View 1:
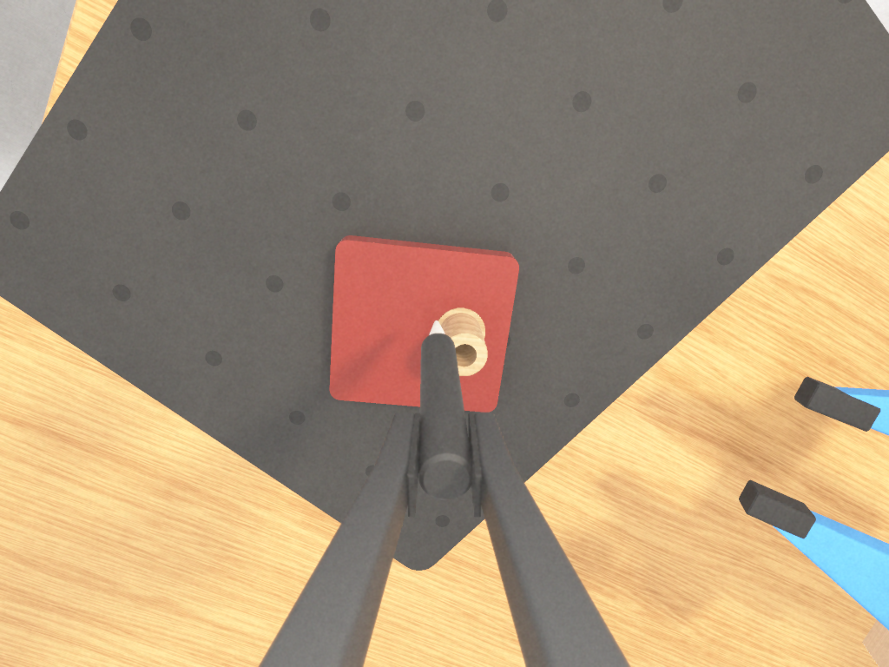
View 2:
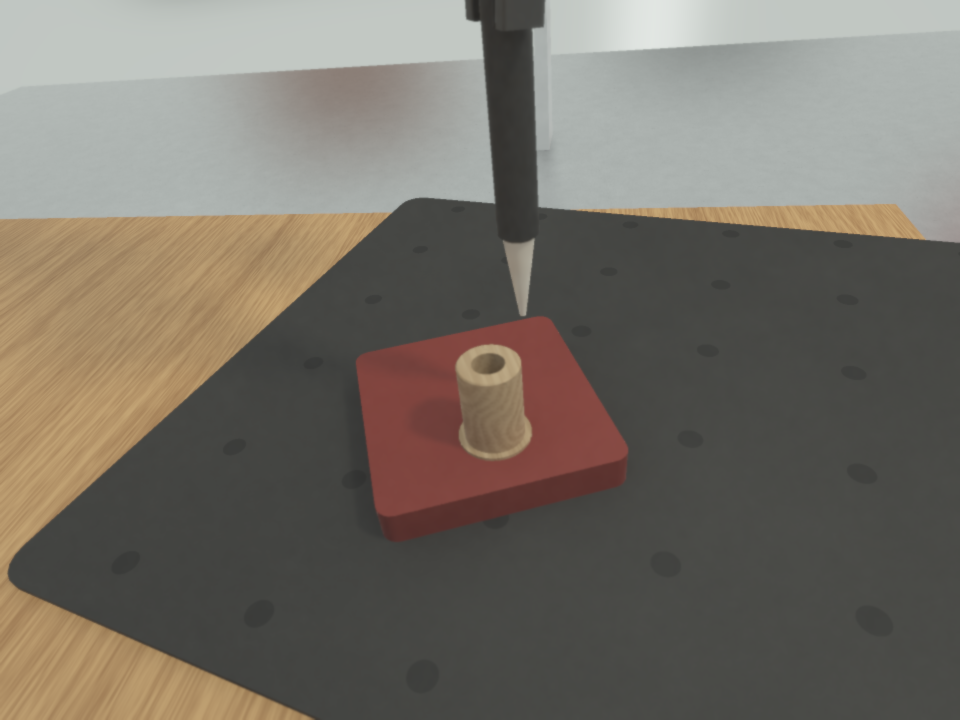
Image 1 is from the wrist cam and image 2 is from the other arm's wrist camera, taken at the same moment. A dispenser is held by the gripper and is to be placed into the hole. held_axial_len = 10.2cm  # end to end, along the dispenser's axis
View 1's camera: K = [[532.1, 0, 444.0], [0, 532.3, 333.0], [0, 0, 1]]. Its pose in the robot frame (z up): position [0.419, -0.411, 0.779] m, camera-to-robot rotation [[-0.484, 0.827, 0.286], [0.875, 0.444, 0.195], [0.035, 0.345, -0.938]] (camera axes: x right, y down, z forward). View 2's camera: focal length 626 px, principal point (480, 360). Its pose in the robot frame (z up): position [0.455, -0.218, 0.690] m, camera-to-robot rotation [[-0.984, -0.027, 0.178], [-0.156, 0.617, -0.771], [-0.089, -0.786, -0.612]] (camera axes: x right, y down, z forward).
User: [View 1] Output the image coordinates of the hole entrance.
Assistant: (464, 355)

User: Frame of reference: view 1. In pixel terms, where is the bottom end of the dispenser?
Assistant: (436, 322)

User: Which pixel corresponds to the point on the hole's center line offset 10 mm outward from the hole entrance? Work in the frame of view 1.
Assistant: (466, 365)

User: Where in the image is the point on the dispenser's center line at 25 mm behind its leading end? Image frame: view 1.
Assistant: (437, 346)

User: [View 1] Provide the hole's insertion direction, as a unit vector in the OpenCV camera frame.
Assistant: [-0.03, -0.34, 0.94]

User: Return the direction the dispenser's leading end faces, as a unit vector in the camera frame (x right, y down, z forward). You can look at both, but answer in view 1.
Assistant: [-0.03, -0.34, 0.94]

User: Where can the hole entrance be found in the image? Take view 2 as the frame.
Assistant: (488, 363)

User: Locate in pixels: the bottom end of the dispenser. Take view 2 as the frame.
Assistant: (522, 314)

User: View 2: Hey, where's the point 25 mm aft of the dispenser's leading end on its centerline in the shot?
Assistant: (518, 240)

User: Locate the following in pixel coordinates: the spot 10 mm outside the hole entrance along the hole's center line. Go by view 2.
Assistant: (485, 335)

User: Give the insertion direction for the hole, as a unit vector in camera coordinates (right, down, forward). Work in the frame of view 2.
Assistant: [0.09, 0.79, 0.61]

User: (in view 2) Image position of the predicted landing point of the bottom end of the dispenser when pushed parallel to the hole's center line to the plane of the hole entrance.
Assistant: (523, 328)

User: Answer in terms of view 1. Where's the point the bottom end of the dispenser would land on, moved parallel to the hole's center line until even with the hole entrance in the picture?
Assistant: (436, 318)

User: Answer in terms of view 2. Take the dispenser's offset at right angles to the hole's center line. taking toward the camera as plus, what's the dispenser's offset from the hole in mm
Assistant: -16.2 mm

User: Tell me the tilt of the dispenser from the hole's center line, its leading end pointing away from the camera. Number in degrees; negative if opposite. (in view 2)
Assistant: 0

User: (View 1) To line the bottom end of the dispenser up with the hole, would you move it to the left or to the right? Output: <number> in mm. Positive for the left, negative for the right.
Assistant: -9.5

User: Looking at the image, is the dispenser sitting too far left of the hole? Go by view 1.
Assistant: Yes
